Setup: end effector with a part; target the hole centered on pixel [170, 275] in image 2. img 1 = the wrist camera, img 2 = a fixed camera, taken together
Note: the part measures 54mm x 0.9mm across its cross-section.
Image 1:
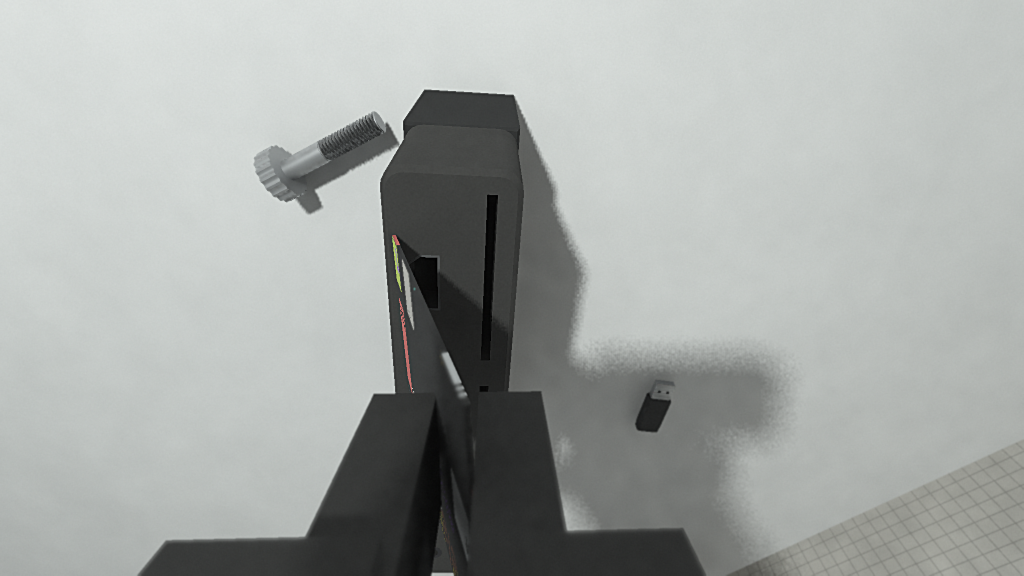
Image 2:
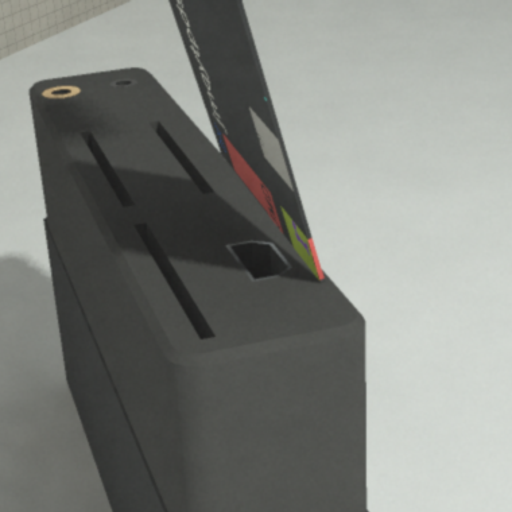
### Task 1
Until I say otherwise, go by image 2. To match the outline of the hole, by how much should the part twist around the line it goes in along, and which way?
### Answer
Clockwise, 3°.
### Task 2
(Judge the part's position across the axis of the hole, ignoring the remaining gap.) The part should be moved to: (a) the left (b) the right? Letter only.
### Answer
a
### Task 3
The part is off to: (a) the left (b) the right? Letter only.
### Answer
b
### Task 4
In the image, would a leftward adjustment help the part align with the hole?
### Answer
Yes
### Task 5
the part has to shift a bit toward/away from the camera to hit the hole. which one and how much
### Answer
toward, 17.0 mm
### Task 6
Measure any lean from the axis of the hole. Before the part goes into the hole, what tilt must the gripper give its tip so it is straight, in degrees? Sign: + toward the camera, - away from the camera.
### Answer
+15°
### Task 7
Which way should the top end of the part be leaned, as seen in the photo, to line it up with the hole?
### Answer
Right
